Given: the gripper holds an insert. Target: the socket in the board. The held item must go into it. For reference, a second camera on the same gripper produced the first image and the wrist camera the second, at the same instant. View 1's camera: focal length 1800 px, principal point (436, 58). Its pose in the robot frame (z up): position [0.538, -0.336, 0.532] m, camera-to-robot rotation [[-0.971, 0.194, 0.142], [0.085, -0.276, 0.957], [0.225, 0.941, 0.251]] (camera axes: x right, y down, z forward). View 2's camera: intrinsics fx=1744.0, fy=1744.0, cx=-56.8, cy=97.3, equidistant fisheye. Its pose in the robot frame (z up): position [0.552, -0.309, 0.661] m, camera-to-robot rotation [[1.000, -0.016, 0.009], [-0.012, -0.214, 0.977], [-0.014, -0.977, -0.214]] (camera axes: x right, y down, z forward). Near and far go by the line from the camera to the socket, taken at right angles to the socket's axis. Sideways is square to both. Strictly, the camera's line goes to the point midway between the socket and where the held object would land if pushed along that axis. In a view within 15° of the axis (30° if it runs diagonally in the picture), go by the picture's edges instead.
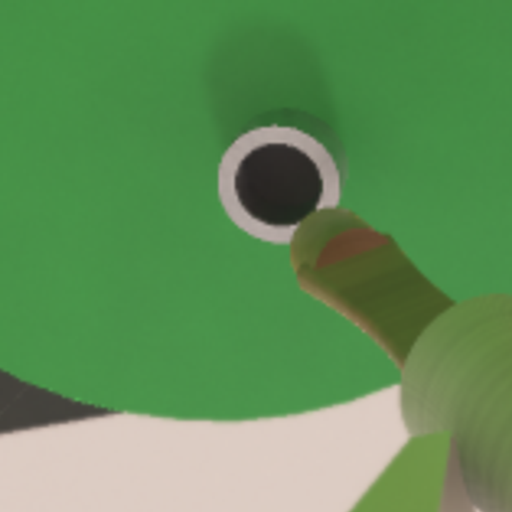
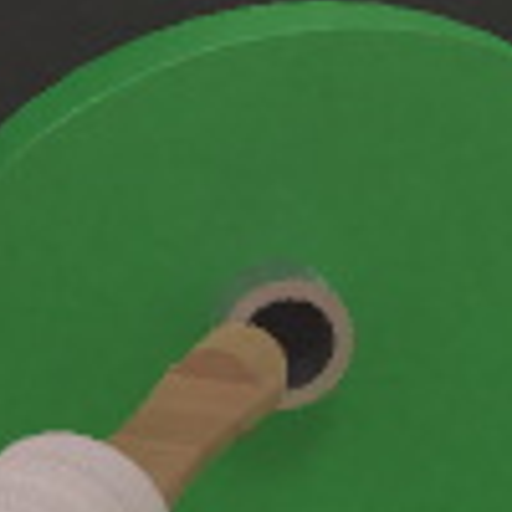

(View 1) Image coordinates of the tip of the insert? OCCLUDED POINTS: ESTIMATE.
(328, 246)

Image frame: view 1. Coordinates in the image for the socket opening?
(278, 185)

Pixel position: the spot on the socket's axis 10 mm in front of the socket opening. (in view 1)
(263, 215)

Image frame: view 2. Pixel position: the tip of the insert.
(243, 367)

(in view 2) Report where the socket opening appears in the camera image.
(286, 345)

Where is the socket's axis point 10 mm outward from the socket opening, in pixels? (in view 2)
(306, 379)

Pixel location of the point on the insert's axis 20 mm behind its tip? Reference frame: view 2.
(174, 435)

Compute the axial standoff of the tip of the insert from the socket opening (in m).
0.0148

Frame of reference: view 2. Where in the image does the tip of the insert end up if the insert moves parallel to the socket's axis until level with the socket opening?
(218, 317)

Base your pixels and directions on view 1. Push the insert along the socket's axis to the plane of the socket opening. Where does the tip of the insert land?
(346, 199)

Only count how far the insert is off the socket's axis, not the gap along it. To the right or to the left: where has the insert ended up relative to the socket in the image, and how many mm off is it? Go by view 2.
To the left, 5.0 mm

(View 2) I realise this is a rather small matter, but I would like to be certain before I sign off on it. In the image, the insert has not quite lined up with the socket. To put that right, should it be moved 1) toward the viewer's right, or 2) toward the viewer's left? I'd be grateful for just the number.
1

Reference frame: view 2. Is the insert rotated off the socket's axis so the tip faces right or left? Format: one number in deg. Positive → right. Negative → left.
22.9

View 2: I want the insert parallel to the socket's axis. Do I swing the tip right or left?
left

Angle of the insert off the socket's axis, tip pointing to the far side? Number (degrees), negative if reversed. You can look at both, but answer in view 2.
15.9

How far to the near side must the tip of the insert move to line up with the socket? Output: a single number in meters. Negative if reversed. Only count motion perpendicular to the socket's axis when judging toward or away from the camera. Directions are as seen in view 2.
-0.0065

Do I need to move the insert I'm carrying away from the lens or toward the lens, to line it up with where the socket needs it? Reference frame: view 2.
I need to move it away from the lens.
